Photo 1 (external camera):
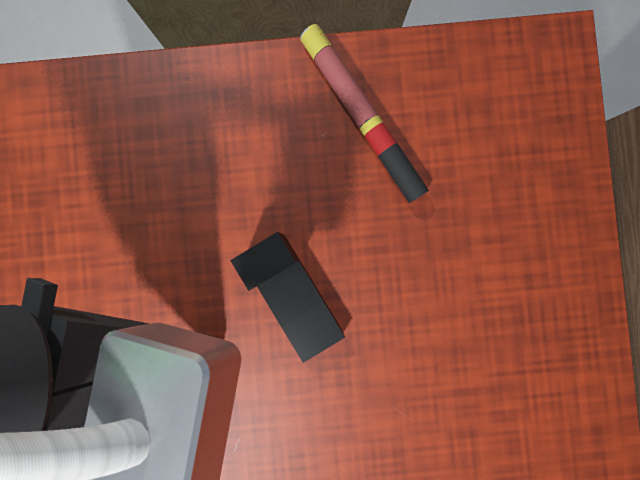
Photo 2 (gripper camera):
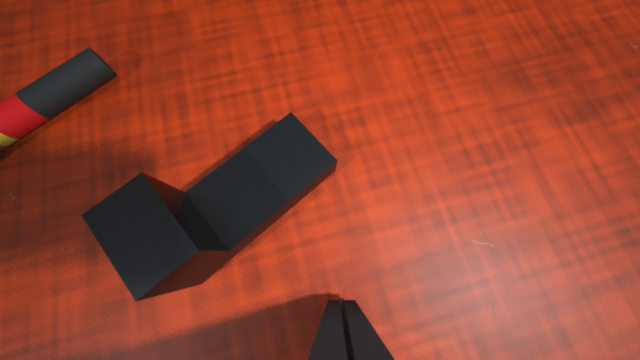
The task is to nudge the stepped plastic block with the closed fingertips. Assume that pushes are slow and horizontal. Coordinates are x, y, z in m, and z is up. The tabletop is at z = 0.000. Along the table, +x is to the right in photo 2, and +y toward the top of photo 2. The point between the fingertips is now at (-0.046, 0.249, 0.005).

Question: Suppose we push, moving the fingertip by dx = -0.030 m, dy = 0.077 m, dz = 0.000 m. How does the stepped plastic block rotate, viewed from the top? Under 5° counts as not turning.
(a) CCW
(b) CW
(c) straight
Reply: a

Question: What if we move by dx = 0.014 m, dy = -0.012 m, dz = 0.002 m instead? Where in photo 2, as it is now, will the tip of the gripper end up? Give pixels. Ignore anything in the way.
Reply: (376, 340)
